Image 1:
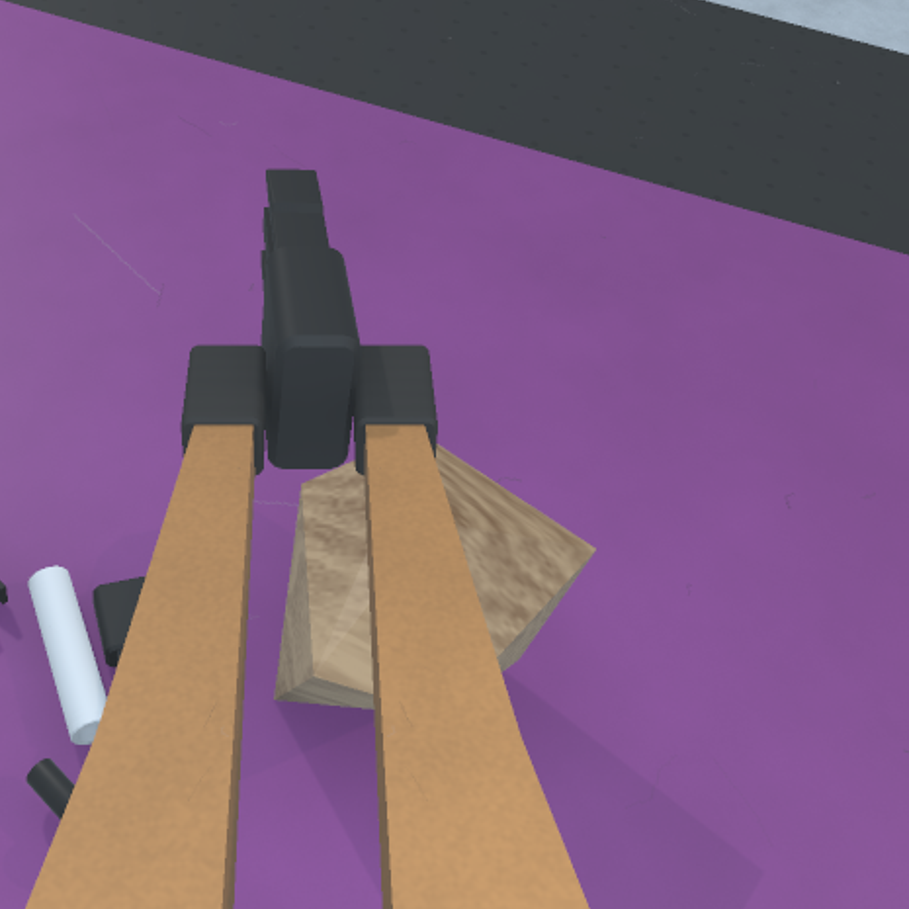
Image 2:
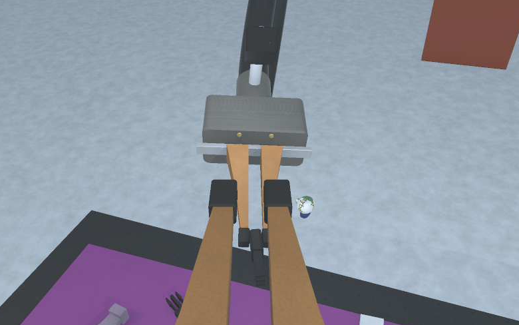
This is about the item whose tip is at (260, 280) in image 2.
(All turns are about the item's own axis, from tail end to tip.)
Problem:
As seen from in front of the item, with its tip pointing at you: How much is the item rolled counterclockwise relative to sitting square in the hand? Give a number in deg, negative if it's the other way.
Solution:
5
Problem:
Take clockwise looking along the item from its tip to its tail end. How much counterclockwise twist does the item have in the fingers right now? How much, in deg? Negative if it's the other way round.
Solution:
5
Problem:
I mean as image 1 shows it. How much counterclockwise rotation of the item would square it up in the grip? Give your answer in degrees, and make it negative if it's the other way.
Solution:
5
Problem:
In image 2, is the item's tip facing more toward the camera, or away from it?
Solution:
toward
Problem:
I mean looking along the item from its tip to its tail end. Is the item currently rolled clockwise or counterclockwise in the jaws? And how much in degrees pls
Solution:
counterclockwise, 5°
